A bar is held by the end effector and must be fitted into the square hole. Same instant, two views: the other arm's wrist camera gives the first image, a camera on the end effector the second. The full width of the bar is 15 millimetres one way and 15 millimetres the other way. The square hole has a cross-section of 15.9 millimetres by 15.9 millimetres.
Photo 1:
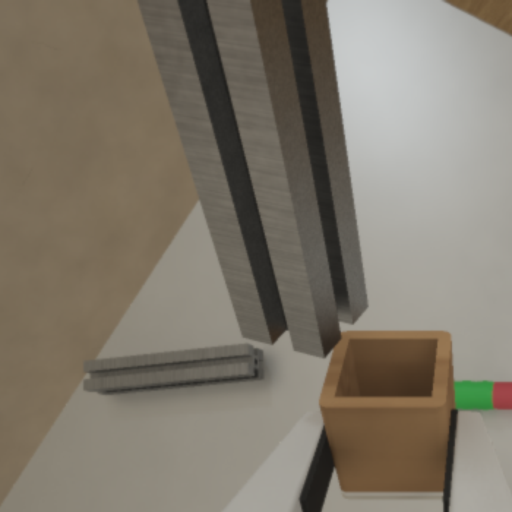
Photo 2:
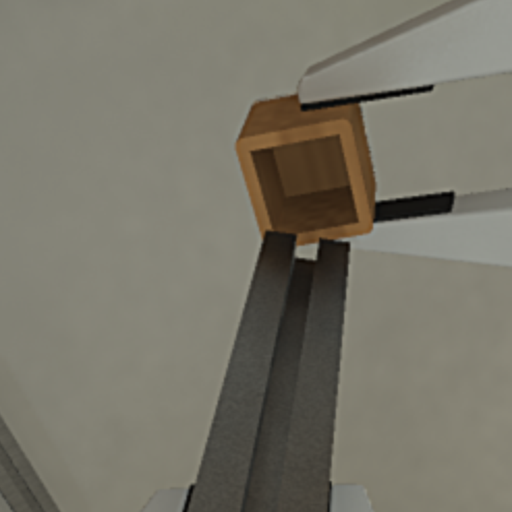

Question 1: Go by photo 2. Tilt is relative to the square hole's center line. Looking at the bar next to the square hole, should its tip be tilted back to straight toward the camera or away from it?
Its tip should be tilted back toward the camera.
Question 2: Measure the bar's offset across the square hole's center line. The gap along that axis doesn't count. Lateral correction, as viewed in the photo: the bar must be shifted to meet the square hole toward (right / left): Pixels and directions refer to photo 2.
Left
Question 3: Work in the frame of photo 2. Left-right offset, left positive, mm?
-3.0 mm
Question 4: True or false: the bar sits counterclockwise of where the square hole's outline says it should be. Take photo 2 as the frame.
False.
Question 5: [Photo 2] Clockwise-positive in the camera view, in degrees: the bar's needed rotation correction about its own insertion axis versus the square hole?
-19.4°
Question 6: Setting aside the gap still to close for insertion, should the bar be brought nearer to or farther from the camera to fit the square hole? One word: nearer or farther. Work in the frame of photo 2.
nearer
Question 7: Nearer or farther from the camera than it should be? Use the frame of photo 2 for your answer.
farther
